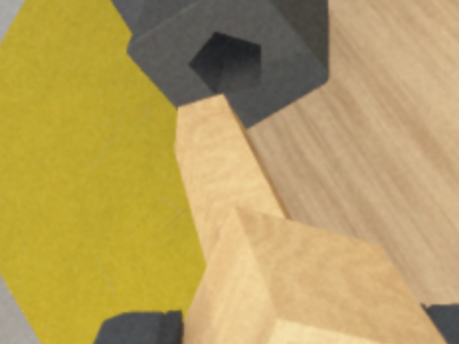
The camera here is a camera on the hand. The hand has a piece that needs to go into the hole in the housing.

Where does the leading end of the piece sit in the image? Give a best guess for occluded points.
(207, 127)
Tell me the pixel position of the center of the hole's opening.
(228, 65)
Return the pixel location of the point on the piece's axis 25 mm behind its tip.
(233, 193)
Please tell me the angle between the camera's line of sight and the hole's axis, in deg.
32
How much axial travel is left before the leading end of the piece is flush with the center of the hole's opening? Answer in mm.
9 mm
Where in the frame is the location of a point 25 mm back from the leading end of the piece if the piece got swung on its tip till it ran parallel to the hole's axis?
(183, 238)
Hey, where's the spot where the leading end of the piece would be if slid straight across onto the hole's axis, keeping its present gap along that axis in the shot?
(222, 95)
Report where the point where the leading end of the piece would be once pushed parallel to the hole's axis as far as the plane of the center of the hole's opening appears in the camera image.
(214, 96)
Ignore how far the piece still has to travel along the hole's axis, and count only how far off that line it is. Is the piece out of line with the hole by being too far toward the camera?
No
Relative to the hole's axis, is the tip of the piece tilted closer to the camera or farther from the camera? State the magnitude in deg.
18° farther
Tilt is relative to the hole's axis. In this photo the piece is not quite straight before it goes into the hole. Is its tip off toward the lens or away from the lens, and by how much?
Away from the lens, 18°
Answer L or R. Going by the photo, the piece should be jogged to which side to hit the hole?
R
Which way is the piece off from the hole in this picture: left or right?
left
